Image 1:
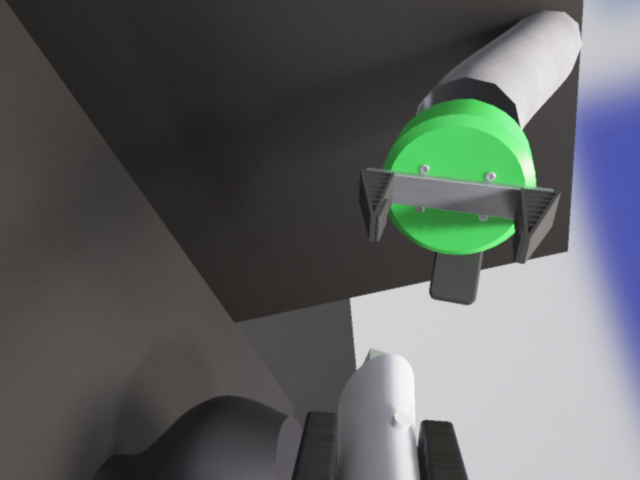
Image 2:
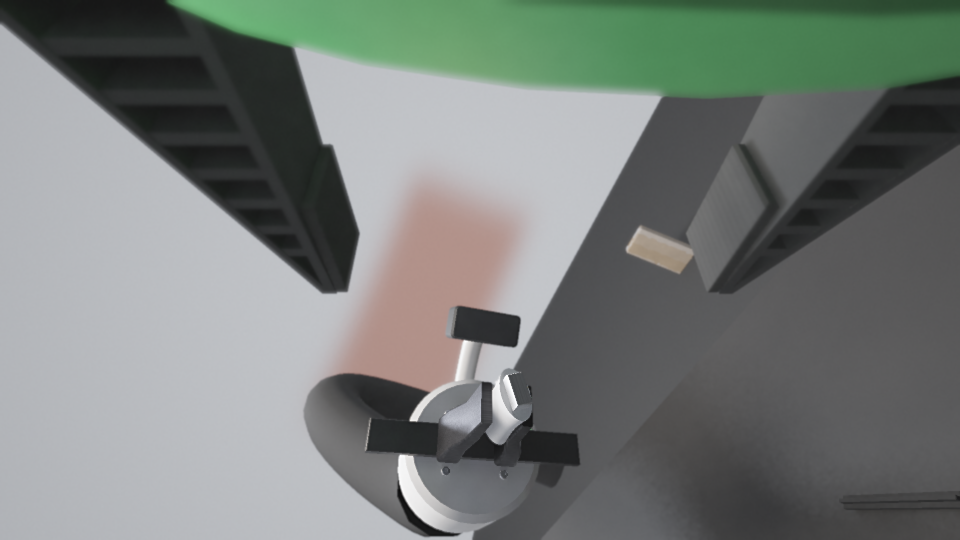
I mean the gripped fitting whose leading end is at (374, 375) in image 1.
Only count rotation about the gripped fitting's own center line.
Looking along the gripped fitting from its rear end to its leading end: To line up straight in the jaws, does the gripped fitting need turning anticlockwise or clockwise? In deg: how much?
anticlockwise, 17°
